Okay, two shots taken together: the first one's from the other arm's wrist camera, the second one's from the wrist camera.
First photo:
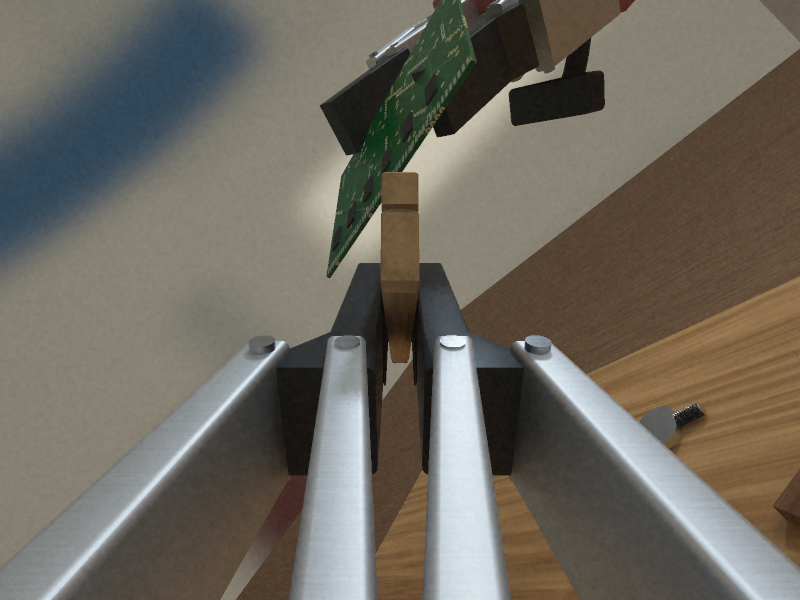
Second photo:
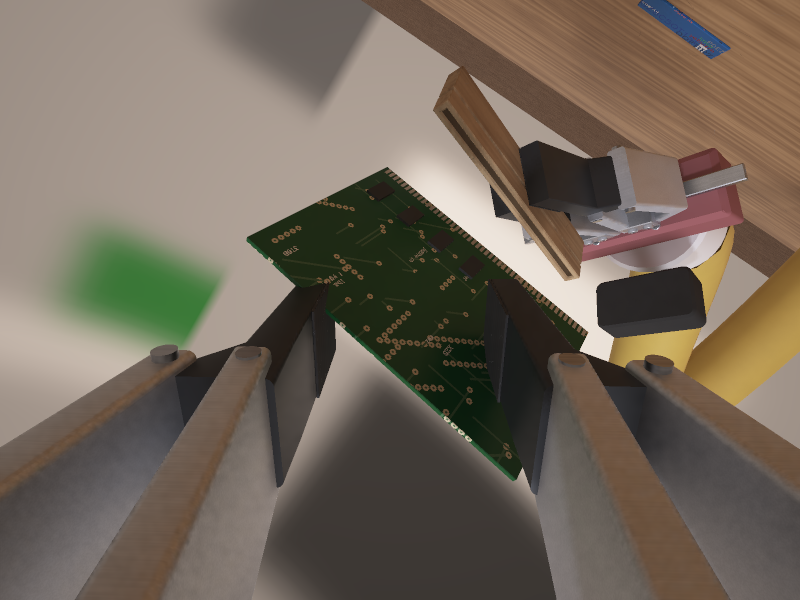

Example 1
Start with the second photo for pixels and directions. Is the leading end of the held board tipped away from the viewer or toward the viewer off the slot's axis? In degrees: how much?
away, 19.4°
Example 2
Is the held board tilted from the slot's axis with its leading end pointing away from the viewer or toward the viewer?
away
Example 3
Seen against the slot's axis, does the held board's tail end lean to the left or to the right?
left
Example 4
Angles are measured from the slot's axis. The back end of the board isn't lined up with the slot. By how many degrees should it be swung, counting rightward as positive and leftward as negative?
+16.4°
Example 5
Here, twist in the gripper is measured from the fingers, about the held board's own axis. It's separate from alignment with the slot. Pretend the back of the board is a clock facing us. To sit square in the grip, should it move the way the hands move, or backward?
It should move backward, 26.9°.
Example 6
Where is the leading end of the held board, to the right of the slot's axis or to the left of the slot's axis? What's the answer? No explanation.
left
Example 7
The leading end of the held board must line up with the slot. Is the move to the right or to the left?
right
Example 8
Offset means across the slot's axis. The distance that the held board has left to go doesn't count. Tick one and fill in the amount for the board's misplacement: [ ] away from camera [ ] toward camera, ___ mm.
Toward camera, 1.8 mm
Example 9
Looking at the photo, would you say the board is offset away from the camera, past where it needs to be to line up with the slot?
No
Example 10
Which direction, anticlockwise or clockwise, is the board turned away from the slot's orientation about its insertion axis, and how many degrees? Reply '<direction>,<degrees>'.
anticlockwise,30.2
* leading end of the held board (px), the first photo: (385, 192)
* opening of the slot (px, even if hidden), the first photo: (399, 261)
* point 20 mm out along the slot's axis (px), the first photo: (399, 201)
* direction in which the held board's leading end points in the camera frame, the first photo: [0.00, 0.76, -0.65]
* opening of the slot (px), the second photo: (515, 205)
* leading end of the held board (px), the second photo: (483, 247)
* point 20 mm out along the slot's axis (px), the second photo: (506, 242)
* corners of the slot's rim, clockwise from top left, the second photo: (444, 116), (449, 113), (570, 274), (565, 275)
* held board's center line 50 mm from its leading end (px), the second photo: (411, 316)
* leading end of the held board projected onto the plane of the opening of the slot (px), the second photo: (496, 197)
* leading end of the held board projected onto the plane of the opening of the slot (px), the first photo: (385, 268)
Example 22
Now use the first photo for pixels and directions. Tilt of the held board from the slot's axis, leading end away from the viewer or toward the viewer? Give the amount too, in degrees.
toward, 25.2°
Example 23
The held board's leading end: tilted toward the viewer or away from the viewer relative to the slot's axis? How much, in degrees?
toward, 25.2°
